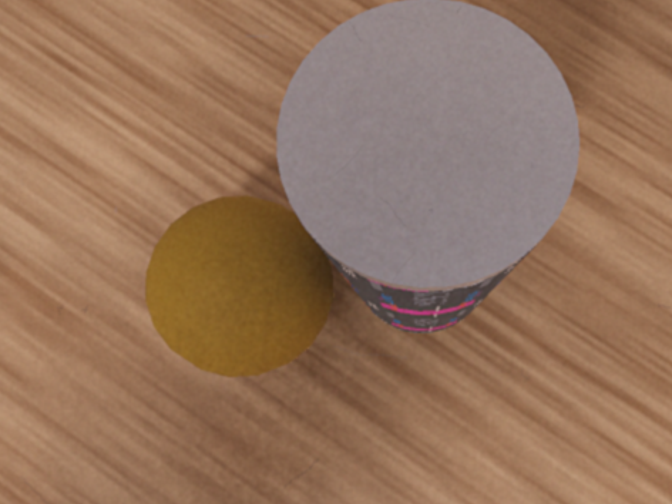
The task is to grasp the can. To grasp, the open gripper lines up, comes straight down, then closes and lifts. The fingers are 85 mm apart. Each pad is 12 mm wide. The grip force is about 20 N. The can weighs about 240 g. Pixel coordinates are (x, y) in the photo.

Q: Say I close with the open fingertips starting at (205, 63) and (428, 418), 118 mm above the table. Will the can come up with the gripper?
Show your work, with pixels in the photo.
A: Way in: clear.
The fingers overlap it by 16 mm from their tips.
They only catch its edge, so the first finger pushes it aside.
Answer: No.
